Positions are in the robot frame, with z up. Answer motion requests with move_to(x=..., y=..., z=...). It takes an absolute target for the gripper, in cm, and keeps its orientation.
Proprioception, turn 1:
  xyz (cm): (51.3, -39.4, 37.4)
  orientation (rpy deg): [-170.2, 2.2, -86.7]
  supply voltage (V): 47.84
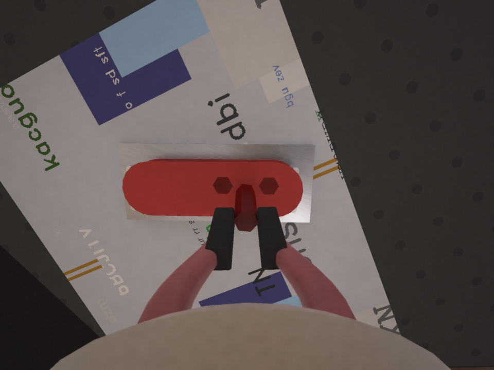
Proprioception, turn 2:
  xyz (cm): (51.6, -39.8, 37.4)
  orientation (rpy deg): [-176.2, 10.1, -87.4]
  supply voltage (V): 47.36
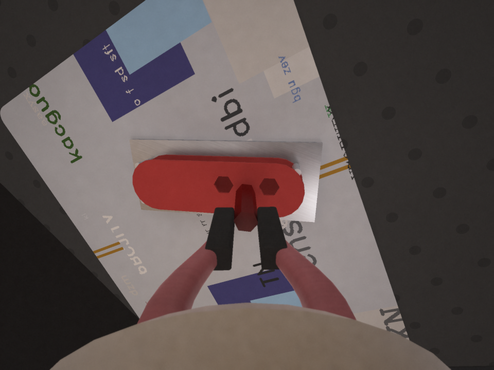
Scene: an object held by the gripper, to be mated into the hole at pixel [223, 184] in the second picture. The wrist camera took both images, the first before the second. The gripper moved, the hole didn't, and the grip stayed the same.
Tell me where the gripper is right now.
(51.6, -39.8, 37.4)
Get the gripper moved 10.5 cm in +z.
move_to(x=51.6, y=-39.8, z=47.9)
